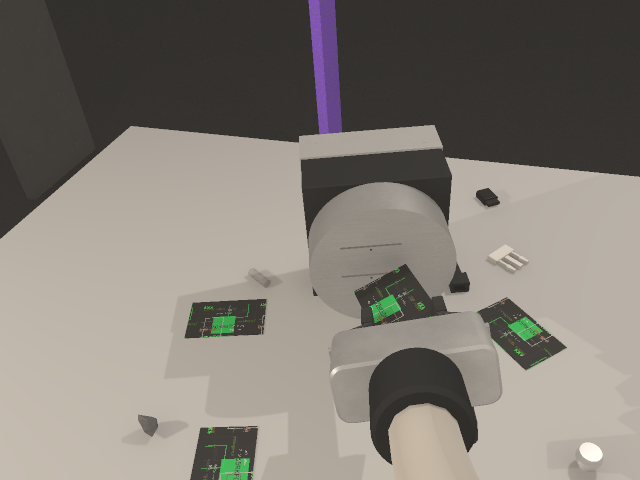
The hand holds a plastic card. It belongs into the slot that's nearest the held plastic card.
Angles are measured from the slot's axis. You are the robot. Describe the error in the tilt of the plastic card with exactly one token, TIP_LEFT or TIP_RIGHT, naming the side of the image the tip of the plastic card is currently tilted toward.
TIP_LEFT
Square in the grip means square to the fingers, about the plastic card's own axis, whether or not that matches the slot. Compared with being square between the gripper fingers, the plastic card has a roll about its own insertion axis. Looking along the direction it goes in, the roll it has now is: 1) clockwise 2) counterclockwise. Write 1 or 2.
2
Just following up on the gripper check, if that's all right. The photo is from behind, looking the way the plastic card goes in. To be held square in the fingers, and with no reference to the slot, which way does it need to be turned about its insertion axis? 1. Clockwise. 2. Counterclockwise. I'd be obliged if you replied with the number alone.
1
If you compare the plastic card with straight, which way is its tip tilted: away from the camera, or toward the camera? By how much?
Away from the camera, 12 degrees
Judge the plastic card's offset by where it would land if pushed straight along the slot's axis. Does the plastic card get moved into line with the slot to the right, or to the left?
left
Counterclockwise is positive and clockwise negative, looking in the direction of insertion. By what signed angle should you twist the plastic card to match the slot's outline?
-20°
